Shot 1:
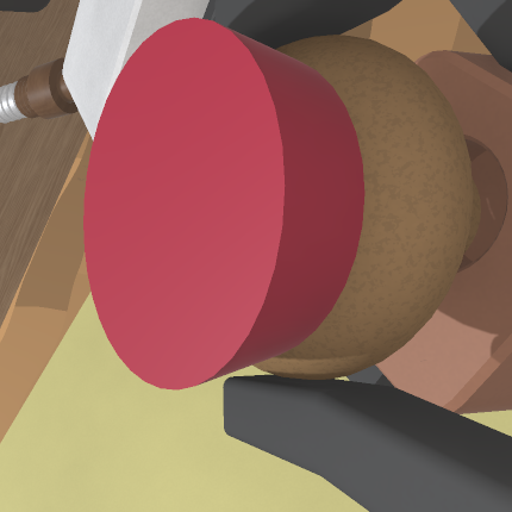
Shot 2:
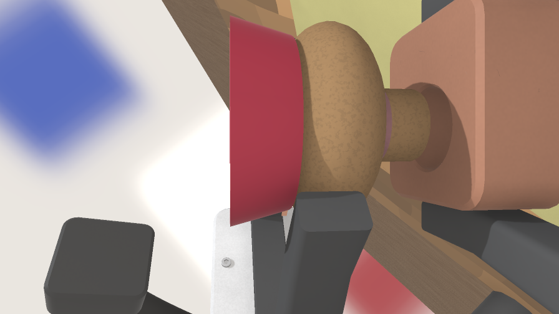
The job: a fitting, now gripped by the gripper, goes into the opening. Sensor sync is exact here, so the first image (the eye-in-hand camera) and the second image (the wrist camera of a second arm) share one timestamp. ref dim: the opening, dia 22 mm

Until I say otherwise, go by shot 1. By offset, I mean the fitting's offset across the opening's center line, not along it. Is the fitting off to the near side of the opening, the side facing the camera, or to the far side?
near
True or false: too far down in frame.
True
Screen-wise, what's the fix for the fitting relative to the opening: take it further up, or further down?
Take it further up on the screen.
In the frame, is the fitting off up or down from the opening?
down
